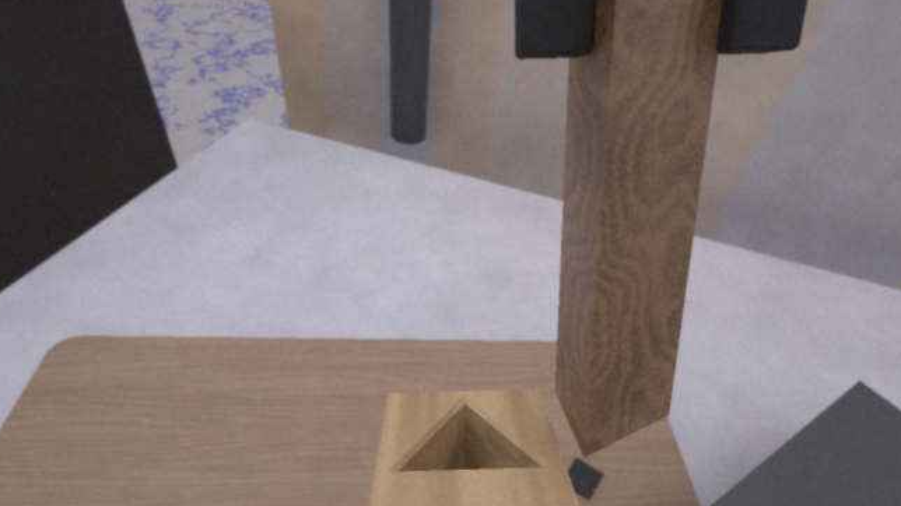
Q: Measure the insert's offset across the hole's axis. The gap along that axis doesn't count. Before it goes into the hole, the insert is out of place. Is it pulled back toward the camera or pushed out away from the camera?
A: Pushed out
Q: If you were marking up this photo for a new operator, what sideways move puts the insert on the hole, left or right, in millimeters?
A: Left, 23.1 mm
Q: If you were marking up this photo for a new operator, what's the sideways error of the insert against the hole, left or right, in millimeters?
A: Right, 23.1 mm
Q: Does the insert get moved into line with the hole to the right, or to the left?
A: left
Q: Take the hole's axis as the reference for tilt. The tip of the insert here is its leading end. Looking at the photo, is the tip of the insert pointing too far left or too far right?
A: It's pointing too far right.
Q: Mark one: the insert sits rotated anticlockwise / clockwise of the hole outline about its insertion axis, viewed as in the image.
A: anticlockwise
